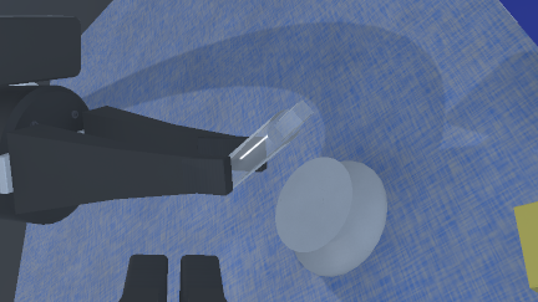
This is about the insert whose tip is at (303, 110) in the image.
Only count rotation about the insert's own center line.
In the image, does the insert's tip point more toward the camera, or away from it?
Toward
